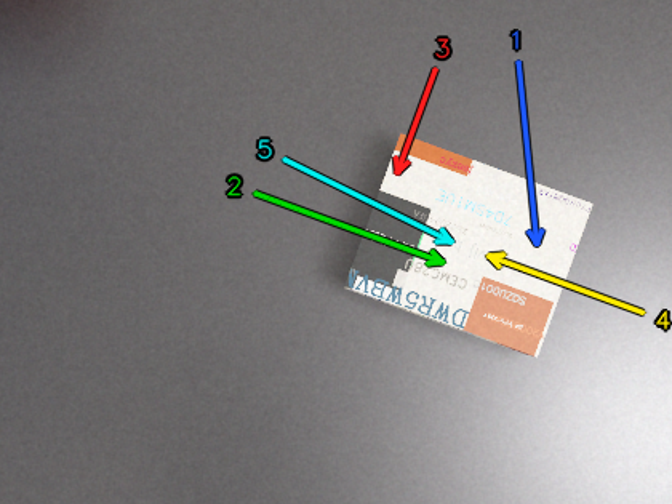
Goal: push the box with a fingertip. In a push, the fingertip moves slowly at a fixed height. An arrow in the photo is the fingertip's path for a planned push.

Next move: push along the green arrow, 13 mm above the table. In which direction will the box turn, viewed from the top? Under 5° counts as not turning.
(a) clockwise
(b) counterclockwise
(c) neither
b

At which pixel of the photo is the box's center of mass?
(465, 247)
